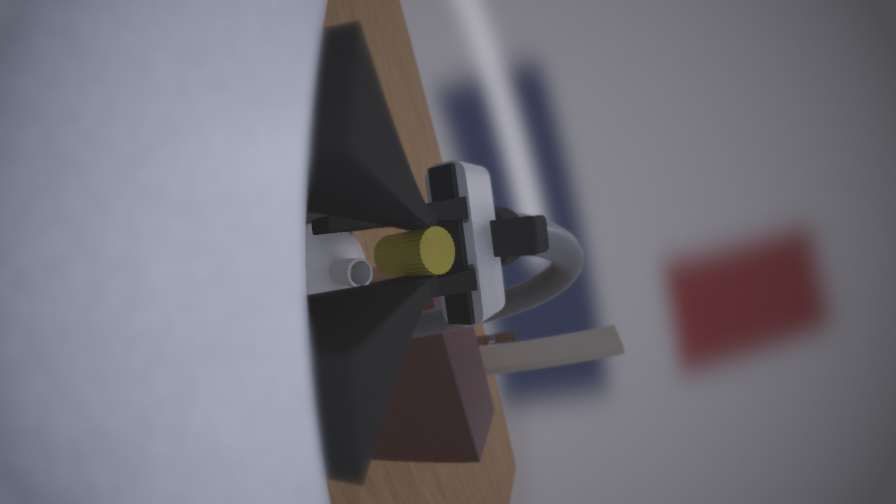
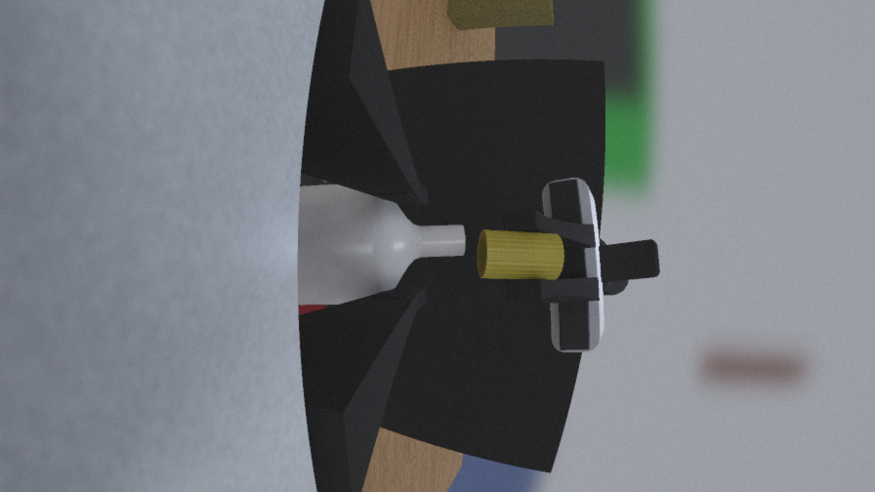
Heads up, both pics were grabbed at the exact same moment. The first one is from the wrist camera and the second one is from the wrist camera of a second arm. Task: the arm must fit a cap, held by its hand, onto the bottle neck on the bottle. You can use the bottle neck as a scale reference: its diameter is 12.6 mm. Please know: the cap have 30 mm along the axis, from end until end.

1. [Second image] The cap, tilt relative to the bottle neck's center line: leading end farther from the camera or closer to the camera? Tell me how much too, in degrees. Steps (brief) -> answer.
Leading end at [481, 253]
20 mm back along its center line: [532, 255]
If it were straight, that would be at [531, 252]
The difference has a component of 0.1 px closer to the camera
At about 0.92 px/mm, that's 0.1 / 0.92 = 0.1 mm
Its rear end leans asin(0.1 / 20) = 0° that way
Final answer: 0°

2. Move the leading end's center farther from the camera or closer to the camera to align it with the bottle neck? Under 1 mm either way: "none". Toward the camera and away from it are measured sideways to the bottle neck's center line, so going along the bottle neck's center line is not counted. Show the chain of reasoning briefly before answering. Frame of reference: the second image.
The second image: leading end at [481, 253], bottle neck at [462, 240]
The first image: leading end at [391, 256], bottle neck at [360, 273]
Let g be the gap along the axis, d the offset away from the second image's camera, and s the offset downward in the second image
s ≈ 5.6 mm
In the second image it looks 7.0 mm out along the axis: 0.99 g - 0.17 d = 7.0
In the first image it looks 12.6 mm out along the axis: 0.52 g - 0.83 d - 0.19 s = 12.6
Solving: g = 4.8 mm, d = -13.5 mm
Final answer: Farther

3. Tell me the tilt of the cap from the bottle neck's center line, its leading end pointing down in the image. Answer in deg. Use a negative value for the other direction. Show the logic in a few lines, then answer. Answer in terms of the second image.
Leading end at [481, 253]
20 mm back along its center line: [532, 255]
If it were straight, that would be at [531, 252]
The difference has a component of 3.9 px down in the image
At about 2.59 px/mm, that's 3.9 / 2.59 = 1.5 mm
Its rear end leans asin(1.5 / 20) = 4° that way, so its leading end points up in the image
Final answer: -4
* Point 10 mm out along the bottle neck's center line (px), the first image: [373, 274]
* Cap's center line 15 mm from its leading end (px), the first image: [413, 253]
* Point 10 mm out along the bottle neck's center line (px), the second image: [486, 239]
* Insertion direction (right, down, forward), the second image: [-0.99, 0.03, -0.10]
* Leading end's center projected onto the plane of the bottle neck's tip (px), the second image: [469, 254]
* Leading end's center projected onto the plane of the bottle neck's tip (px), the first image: [384, 256]
